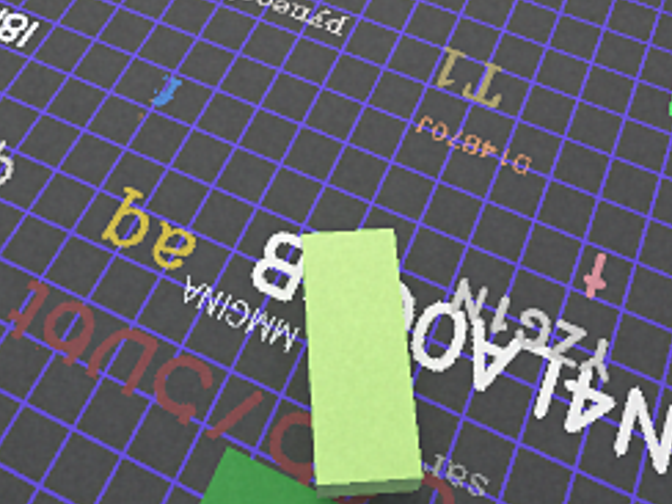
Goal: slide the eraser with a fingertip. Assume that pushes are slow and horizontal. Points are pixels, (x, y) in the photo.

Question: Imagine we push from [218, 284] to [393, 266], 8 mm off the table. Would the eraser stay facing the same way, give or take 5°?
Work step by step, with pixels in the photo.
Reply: In the photo, it goes mostly right.
The center of mass is at [357, 356].
The push's line passes above the center of mass.
Pushing right, above the center of mass, turns it clockwise.
Answer: No
